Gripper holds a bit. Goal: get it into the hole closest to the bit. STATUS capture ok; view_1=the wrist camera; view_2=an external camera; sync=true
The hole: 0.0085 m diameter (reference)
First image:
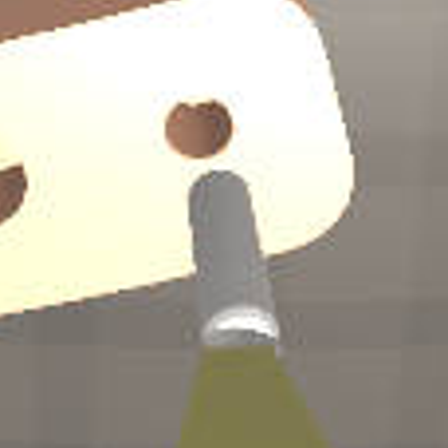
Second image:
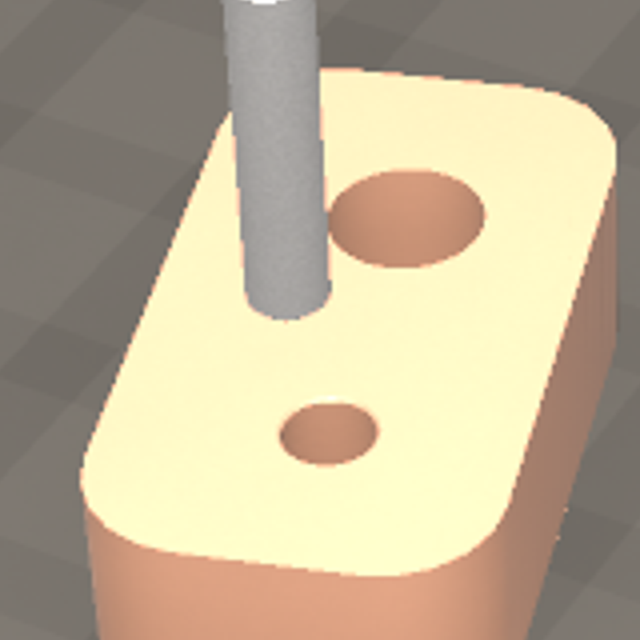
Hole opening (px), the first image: (198, 128)
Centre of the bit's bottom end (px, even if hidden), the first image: (218, 195)
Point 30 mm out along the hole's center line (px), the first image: (209, 237)
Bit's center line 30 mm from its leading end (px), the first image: (238, 323)
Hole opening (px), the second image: (328, 431)
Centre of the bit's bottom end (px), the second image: (288, 298)
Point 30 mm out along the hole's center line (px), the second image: (310, 150)
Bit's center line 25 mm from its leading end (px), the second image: (272, 56)
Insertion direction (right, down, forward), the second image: [0.07, 0.67, 0.74]
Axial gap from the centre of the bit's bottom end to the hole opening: 15.2 mm
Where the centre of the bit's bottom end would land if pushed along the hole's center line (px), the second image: (298, 436)
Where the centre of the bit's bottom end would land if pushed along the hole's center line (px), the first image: (212, 143)

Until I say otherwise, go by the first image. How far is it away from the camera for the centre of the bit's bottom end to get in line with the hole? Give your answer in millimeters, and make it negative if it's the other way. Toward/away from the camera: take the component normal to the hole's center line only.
-2.2

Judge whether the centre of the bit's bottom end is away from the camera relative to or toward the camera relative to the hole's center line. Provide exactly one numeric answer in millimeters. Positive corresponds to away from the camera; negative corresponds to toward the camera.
2.2

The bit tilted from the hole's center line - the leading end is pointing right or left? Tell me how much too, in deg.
Left, 1°

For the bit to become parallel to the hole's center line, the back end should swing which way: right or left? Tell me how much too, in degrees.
Left, 1°

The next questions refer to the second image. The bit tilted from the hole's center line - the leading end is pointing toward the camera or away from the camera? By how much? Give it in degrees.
Away, 1°
